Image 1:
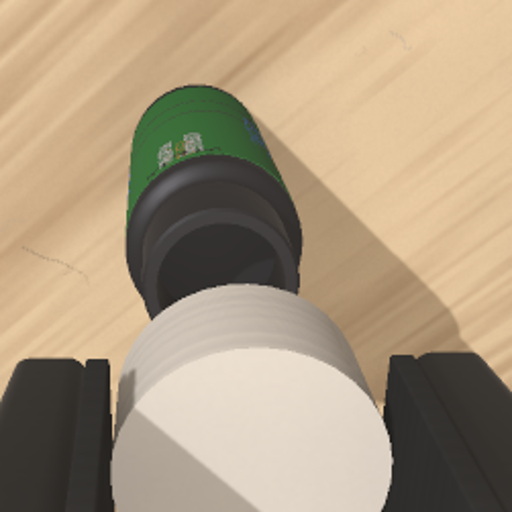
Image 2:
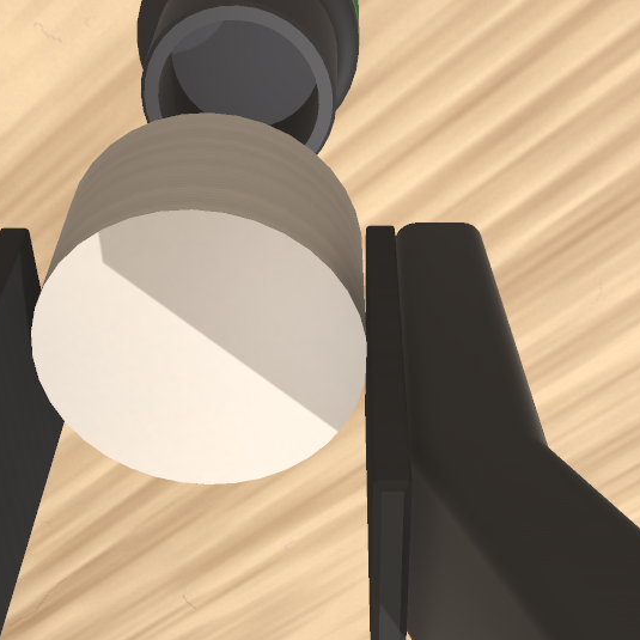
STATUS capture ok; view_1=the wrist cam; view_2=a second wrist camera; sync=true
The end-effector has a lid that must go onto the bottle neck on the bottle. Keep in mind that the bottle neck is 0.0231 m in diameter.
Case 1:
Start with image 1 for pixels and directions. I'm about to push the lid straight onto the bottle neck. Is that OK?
Yes. It's lined up and straight, so slide it straight on.
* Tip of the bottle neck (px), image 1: (221, 287)
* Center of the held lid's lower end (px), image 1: (238, 399)
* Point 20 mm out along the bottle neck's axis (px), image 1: (231, 341)
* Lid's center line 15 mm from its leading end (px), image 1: (248, 464)
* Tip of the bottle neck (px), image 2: (238, 101)
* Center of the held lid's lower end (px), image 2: (216, 251)
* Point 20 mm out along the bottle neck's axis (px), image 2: (225, 178)
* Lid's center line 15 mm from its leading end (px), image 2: (203, 342)
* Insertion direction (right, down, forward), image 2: [0.00, -0.64, 0.77]
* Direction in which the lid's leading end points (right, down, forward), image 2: [-0.01, -0.65, 0.76]
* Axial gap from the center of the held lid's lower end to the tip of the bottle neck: 35.7 mm
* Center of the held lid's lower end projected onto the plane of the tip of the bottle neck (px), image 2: (241, 98)
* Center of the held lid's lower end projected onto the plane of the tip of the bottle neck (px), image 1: (218, 289)
